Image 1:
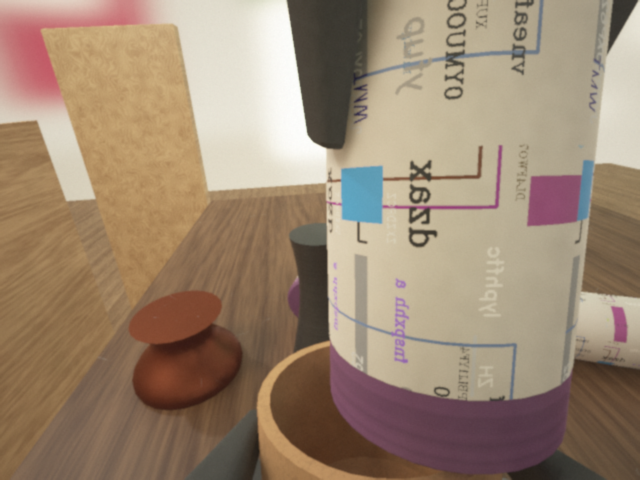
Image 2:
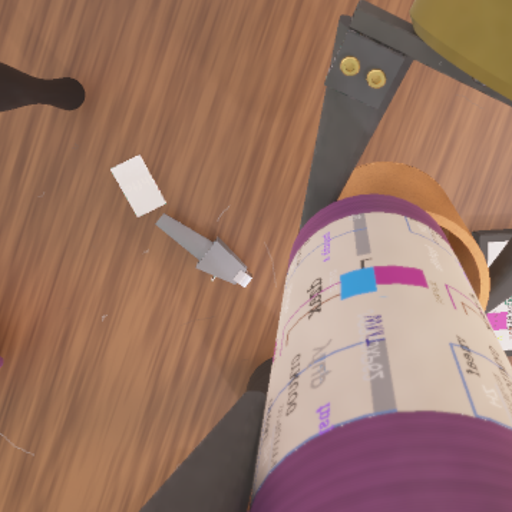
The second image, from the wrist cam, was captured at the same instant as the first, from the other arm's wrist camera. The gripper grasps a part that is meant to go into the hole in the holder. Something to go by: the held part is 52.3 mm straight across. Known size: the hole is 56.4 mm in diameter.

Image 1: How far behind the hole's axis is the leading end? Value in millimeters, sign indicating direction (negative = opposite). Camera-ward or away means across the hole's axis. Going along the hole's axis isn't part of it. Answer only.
-3
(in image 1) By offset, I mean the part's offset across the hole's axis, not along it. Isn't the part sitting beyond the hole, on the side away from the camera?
No
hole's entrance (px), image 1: (374, 389)
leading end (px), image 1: (435, 392)
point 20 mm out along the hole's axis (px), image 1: (374, 319)
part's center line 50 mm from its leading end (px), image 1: (443, 189)
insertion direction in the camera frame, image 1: [0.02, 0.99, 0.17]
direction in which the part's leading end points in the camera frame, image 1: [0.02, 0.99, 0.17]
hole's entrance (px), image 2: (397, 292)
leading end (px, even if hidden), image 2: (369, 266)
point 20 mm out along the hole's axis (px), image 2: (406, 330)
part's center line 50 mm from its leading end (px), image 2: (387, 378)
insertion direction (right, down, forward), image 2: [-0.01, -0.32, 0.95]
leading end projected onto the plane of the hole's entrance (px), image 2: (369, 261)
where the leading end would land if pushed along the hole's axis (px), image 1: (435, 404)
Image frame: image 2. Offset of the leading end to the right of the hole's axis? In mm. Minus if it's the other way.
-7
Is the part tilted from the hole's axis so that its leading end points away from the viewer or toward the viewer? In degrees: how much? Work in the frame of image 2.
0 degrees
